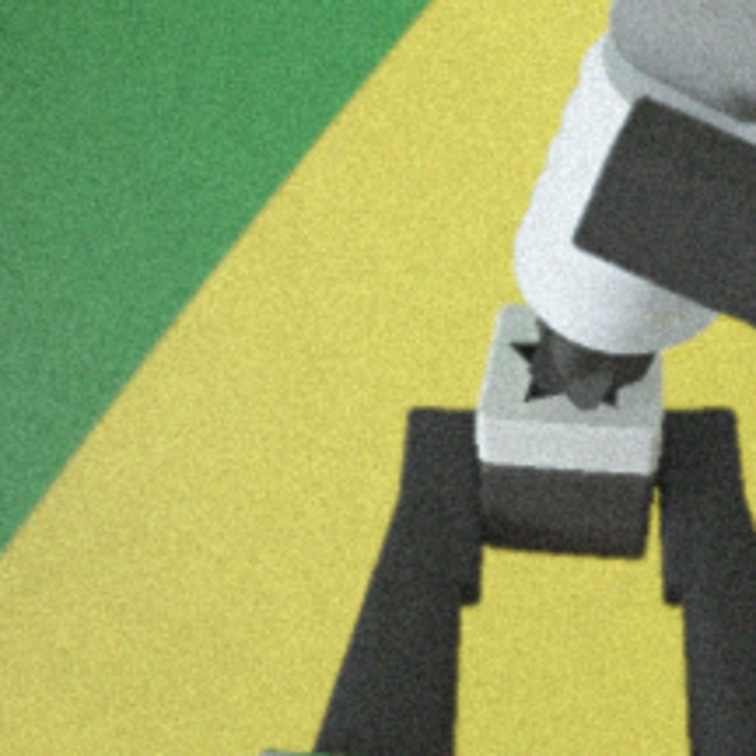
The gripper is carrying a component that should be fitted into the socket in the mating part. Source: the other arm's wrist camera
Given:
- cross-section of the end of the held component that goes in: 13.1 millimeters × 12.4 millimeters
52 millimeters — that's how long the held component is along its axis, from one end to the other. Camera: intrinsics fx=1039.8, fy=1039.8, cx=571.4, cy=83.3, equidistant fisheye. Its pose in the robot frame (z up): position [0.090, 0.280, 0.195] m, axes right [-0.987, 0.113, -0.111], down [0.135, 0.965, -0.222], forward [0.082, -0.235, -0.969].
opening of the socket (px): (575, 363)
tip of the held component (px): (571, 382)
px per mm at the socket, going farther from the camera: 6.0
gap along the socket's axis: 1.4 mm
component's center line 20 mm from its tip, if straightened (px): (576, 229)
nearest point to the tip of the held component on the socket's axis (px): (576, 354)
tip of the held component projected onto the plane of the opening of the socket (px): (571, 391)

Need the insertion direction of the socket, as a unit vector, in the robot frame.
[0.18, 0.76, -0.63]

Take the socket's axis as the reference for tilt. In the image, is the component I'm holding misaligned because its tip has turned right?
No

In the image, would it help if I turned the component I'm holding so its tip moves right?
Yes

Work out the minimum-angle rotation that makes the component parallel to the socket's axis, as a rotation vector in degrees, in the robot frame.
[0, 11, 14]

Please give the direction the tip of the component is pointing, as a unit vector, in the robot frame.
[0.47, 0.68, -0.57]

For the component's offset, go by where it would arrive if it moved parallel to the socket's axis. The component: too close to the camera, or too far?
Too close

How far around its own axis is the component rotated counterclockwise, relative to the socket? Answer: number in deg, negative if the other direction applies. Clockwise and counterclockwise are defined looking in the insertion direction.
-18

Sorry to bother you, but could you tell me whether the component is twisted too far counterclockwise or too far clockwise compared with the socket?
Clockwise
